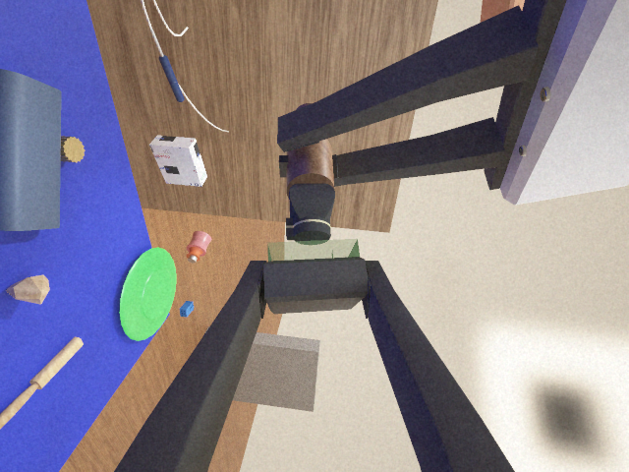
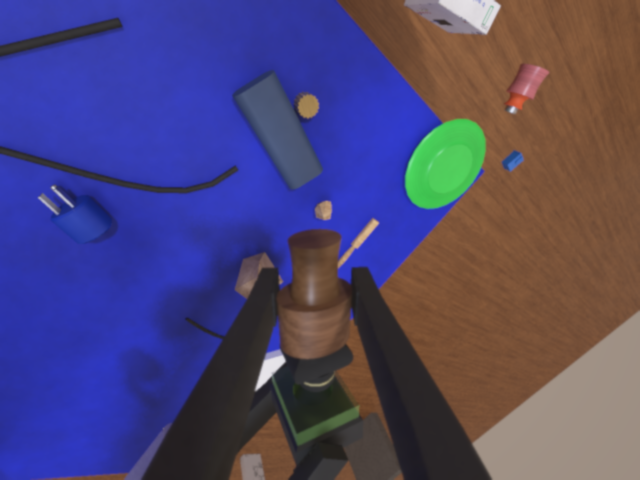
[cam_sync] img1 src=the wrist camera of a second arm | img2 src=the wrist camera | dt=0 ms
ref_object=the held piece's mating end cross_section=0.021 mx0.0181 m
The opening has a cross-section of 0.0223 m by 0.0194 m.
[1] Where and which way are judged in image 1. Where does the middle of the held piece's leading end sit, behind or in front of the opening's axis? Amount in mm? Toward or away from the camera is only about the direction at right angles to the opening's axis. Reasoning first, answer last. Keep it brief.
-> Image 1: leading end at (311, 238), opening at (311, 252)
Image 2: leading end at (315, 376), opening at (312, 387)
Let g be the gap along the axis, d the offset away from image 1's camera, and s the offset to the right in image 1
s ≈ 0.7 mm
In image 1 it looks 6.8 mm out along the axis: 0.95 g - 0.32 d = 6.8
In image 2 it looks 1.9 mm across the axis (right is positive): 0.96 d + 0.27 s = 1.9
Solving: g = 7.8 mm, d = 1.8 mm
=> behind, 1.8 mm

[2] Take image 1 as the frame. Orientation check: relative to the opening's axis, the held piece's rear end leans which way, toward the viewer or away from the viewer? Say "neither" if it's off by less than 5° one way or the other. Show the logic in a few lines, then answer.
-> Leading end at (311, 238)
50 mm back along its center line: (309, 151)
If it were straight, that would be at (305, 150)
The difference has a component of 1.7 px away from the viewer
At about 1.19 px/mm, that's 1.7 / 1.19 = 1.4 mm
Its rear end leans asin(1.4 / 50) = 2° that way, so its leading end points toward the viewer
=> neither

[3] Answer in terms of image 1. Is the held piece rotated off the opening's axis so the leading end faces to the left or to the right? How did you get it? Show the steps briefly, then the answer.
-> Leading end at (311, 238)
50 mm back along its center line: (309, 151)
If it were straight, that would be at (305, 150)
The difference has a component of 3.6 px to the right
At about 1.88 px/mm, that's 3.6 / 1.88 = 1.9 mm
Its rear end leans asin(1.9 / 50) = 2° that way, so its leading end points to the left
=> left
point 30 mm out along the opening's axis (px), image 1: (307, 194)
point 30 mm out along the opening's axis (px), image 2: (309, 340)
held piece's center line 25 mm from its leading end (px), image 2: (315, 336)
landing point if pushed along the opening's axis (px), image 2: (316, 387)
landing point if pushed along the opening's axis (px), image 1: (312, 253)

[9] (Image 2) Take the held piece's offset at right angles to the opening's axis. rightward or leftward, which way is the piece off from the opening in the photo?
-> rightward

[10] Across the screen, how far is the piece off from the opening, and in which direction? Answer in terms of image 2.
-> 1.9 mm to the right
